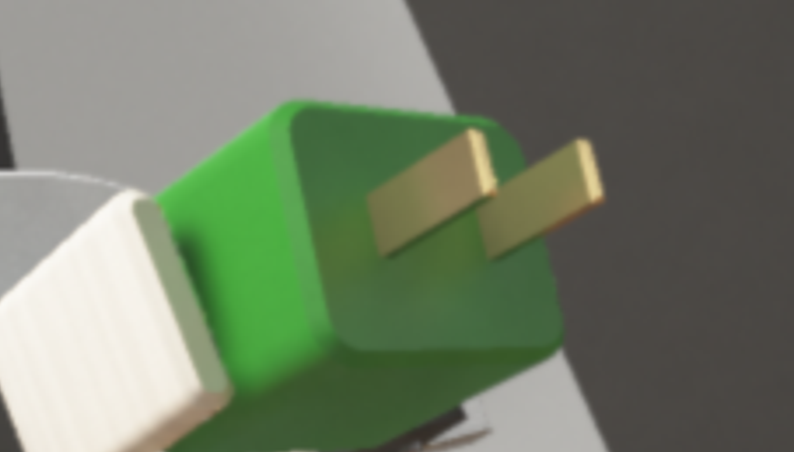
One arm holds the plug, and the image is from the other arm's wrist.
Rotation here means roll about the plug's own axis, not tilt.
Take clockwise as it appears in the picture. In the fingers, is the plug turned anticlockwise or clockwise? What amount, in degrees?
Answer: clockwise, 9°
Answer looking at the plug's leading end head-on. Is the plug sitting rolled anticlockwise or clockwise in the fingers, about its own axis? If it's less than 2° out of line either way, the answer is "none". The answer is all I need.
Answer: clockwise
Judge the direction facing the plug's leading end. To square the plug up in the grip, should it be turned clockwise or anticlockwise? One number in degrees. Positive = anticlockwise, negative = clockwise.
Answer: +9
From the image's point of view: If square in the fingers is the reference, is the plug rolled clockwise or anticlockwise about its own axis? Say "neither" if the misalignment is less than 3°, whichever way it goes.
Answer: clockwise
